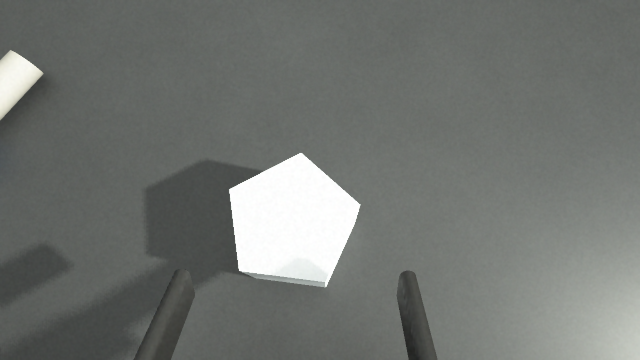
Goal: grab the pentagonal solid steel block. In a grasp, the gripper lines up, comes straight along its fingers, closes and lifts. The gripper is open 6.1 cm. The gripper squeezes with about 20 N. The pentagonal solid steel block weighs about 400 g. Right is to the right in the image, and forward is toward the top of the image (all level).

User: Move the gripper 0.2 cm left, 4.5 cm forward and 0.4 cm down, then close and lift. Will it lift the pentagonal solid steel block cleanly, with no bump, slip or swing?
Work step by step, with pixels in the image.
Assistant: Open fingertips: [206, 148] and [382, 148]
Their height above the table: 4.7 cm
Way in: clear.
Between the pads: nothing. They close 1.2 cm to the side of it.
Answer: No.
